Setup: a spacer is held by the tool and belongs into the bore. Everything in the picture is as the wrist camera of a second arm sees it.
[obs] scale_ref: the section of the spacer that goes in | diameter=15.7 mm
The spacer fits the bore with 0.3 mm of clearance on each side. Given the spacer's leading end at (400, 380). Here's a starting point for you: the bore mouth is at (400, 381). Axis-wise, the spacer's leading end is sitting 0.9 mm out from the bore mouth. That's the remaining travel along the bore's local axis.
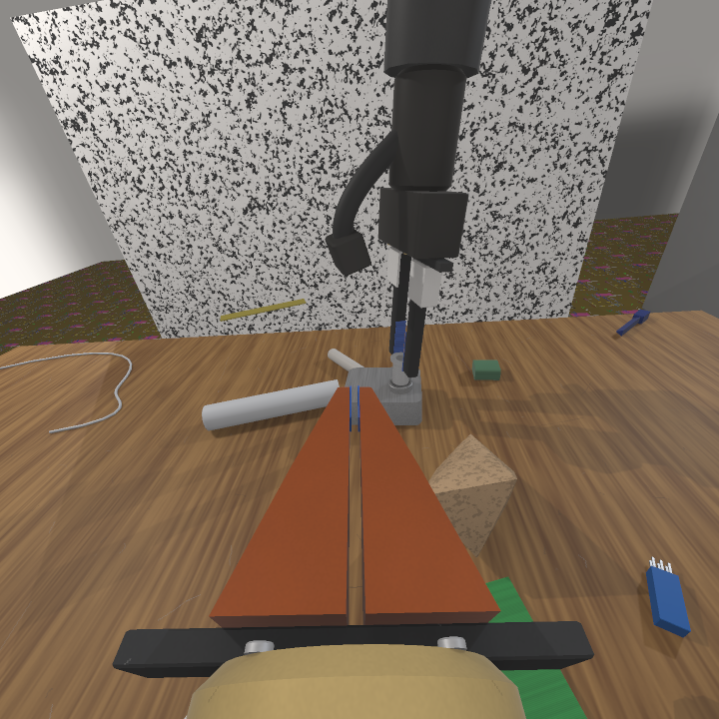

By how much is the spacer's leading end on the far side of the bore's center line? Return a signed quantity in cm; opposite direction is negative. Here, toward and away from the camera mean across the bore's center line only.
0.0
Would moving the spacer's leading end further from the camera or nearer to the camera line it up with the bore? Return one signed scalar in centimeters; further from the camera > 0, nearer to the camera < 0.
0.0
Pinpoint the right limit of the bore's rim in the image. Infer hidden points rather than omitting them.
(409, 381)
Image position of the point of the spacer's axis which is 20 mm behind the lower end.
(401, 362)
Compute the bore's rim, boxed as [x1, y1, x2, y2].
[391, 376, 409, 386]
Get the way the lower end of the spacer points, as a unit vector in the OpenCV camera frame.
[0.00, 0.86, 0.51]
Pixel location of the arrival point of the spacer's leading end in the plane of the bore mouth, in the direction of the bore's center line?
(400, 381)
